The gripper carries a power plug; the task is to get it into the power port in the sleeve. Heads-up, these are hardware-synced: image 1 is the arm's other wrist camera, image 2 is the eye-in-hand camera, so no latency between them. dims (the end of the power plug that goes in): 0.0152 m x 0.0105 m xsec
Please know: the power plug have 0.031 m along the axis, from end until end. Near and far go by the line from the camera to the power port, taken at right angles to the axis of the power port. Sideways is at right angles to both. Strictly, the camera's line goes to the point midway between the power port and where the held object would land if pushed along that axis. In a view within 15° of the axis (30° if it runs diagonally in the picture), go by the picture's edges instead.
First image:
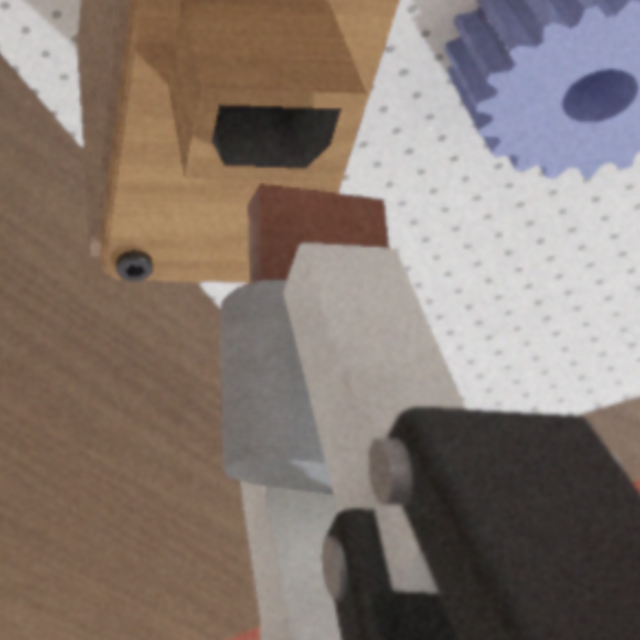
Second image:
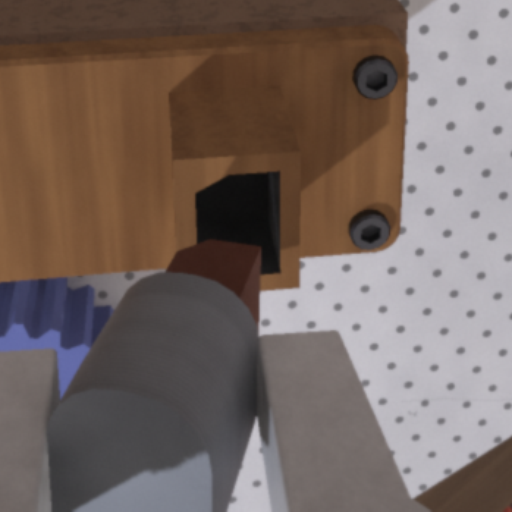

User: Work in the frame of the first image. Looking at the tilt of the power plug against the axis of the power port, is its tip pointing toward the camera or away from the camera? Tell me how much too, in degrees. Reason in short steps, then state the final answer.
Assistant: If it were straight, the power plug would be seen about 50° from end-on
It's seen about 66° from end-on
Its tail end leans 66 - 50 = 16° away from the camera, so its tip points toward the camera
Answer: toward, 16 degrees

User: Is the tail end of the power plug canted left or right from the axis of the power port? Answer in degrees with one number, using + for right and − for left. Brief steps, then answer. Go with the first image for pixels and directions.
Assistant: Tip at (309, 206)
30 mm back along its center line: (326, 465)
If it were straight, that would be at (377, 431)
The difference has a component of 60.7 px left
At about 9.73 px/mm, that's 60.7 / 9.73 = 6.2 mm
Its tail end leans asin(6.2 / 30) = 12° that way, so its tip points right
Answer: -12

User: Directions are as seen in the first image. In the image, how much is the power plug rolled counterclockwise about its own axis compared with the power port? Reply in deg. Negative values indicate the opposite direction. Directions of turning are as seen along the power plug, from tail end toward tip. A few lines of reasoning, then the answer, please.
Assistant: Across its tip, its midline runs from (249, 199) to (370, 214)
Matched to the power port, that would run from (248, 199) to (371, 213)
So it's rolled about 2° clockwise
Answer: -2

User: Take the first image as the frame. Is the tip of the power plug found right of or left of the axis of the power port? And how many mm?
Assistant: right, 2.0 mm

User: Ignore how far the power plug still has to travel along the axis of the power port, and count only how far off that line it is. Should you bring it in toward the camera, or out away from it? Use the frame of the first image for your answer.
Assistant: In toward the camera

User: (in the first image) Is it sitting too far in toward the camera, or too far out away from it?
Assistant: Too far out away from it
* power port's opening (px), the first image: (272, 137)
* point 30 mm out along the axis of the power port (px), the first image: (328, 335)
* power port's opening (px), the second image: (238, 226)
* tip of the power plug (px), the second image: (218, 294)
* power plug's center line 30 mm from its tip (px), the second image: (133, 481)
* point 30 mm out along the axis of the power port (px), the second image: (268, 403)
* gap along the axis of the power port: 8.6 mm
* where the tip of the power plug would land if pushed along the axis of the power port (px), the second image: (213, 251)
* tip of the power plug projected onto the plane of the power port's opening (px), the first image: (294, 157)
